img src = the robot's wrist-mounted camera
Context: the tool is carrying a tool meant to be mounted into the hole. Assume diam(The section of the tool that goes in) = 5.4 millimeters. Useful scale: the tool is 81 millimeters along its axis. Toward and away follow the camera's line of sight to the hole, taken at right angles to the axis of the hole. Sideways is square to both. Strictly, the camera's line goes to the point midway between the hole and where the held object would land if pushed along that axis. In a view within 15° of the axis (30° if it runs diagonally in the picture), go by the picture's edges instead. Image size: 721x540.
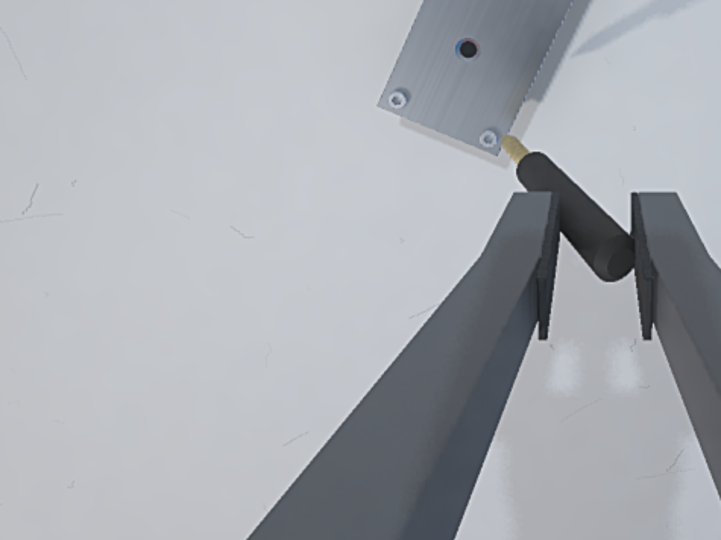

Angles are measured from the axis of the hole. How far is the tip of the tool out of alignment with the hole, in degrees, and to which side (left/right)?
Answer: 19 degrees, left
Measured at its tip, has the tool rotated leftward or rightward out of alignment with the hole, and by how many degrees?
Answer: Leftward, 19°
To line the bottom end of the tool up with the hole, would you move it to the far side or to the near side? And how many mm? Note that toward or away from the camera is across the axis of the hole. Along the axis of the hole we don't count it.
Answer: Near side, 21.3 mm
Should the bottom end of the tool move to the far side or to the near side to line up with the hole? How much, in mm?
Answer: Near side, 21.3 mm
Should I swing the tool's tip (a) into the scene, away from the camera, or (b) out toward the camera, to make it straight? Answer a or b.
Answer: b
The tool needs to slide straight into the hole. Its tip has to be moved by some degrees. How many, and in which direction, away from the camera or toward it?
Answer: 8 degrees, toward the camera.
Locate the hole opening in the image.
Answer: (467, 50)
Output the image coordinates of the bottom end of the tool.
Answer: (502, 135)
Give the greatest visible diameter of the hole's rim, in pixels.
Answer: 18 px
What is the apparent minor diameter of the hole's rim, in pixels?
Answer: 17 px
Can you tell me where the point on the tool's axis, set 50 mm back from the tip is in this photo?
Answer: (560, 198)
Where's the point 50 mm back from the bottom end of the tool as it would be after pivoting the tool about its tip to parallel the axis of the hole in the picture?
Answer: (488, 209)
